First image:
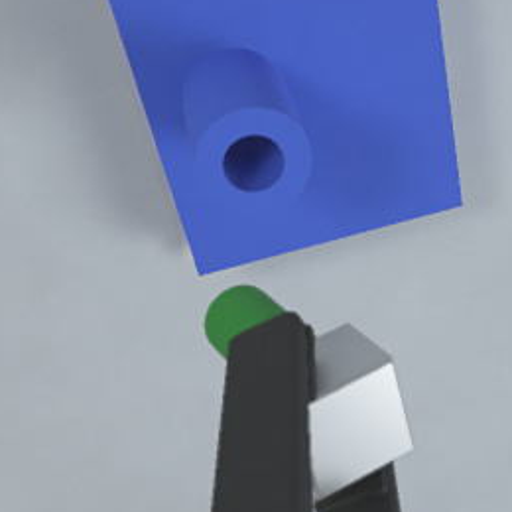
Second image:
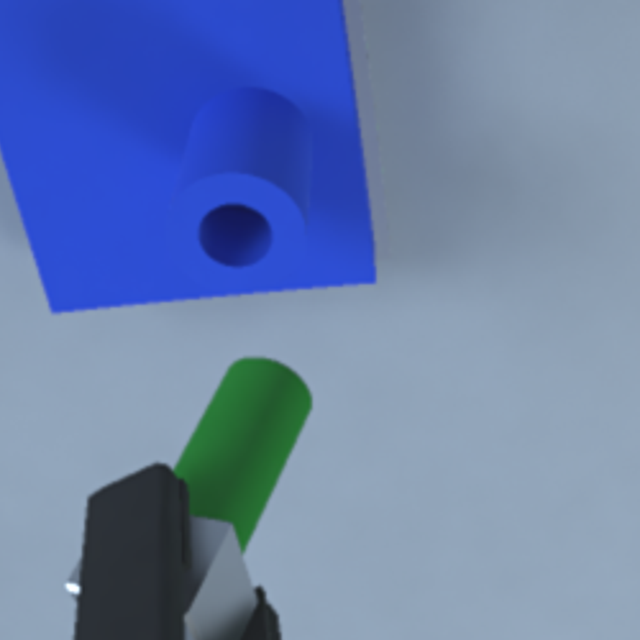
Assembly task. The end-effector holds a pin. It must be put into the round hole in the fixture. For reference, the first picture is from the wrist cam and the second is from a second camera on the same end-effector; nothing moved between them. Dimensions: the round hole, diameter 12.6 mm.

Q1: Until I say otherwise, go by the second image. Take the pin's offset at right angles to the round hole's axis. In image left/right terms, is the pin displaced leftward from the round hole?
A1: No
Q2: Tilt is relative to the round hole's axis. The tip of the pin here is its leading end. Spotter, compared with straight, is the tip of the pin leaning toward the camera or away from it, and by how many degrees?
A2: Toward the camera, 11.1°
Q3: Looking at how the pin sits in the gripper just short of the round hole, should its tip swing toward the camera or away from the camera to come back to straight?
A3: Its tip should swing 11.1° away from the camera.
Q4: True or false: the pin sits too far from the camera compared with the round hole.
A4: False
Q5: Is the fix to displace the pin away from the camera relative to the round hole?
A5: Yes
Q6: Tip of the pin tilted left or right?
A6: Right
